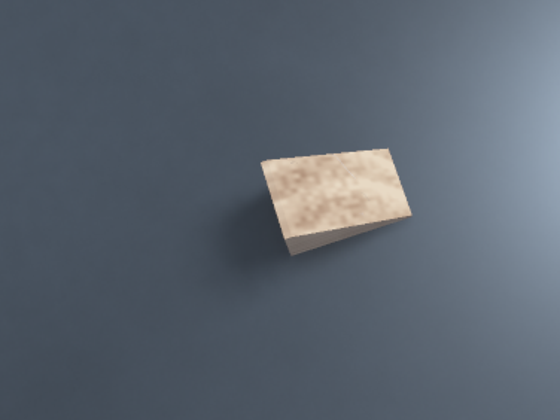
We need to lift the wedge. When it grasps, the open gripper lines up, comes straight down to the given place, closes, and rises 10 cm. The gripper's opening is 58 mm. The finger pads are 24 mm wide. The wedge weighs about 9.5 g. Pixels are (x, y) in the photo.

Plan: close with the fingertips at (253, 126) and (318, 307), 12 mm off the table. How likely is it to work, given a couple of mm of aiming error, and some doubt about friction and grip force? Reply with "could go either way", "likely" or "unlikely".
likely
